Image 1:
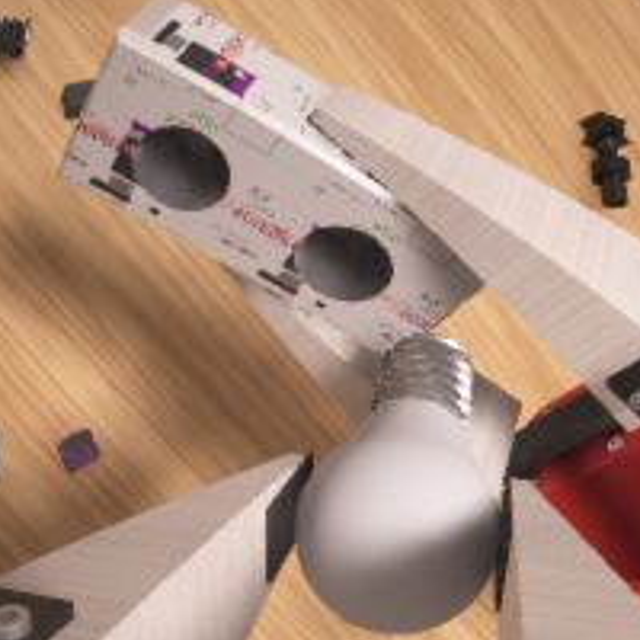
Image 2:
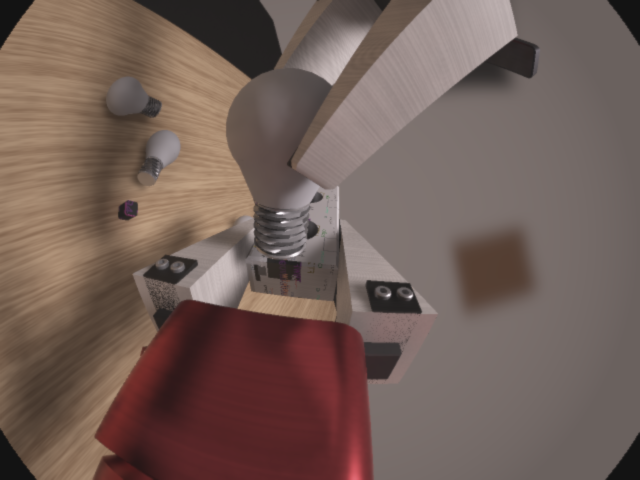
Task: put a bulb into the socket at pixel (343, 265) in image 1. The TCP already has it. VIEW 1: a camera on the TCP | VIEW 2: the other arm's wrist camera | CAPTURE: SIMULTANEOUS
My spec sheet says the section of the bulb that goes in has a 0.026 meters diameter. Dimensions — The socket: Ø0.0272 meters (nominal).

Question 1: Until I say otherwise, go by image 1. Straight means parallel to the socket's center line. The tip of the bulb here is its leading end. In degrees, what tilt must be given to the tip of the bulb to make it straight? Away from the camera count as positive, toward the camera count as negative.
-4°
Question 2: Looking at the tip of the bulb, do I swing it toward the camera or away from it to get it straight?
Toward
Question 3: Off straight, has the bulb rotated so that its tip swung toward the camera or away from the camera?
Away from the camera
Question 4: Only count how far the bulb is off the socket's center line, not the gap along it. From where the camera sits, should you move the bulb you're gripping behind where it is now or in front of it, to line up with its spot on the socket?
In front
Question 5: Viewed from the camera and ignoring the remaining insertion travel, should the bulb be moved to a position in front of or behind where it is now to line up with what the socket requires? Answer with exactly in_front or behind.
in_front
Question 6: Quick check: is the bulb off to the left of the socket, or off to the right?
It's off to the right.
